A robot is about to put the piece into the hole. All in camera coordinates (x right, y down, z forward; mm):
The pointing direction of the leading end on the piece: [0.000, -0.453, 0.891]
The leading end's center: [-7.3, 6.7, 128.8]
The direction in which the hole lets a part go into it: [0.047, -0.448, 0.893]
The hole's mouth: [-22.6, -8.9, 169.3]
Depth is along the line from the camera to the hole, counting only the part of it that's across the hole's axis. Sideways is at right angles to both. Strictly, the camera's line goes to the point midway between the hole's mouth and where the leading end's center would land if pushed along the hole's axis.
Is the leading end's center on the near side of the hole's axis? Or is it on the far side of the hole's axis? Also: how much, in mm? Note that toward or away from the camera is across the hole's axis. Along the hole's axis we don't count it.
Near side, 9.3 mm
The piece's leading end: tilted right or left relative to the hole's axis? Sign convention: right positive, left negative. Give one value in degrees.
-3
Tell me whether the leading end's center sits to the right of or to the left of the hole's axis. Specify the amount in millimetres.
Right, 15.2 mm
